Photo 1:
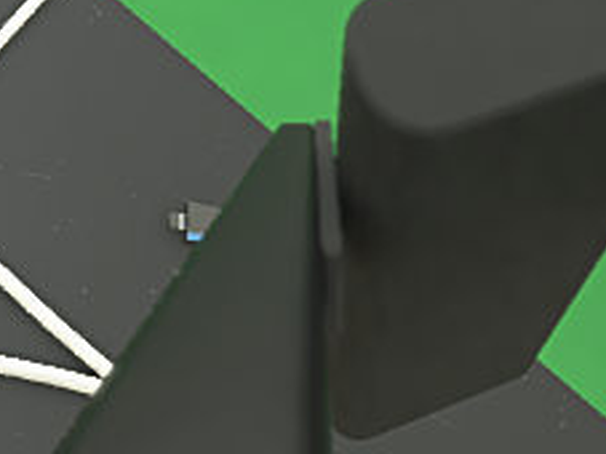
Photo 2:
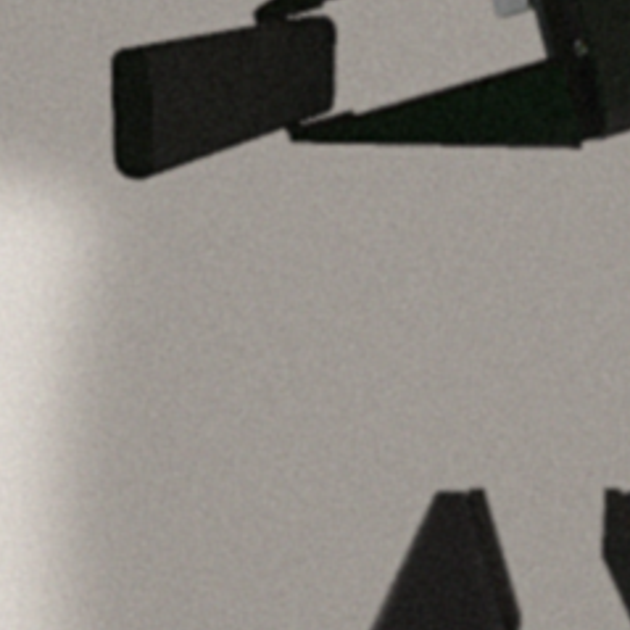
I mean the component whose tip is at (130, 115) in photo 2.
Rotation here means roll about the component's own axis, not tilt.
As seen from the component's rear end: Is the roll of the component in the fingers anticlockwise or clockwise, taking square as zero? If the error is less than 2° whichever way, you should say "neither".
Anticlockwise

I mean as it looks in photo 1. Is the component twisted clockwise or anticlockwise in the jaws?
Anticlockwise
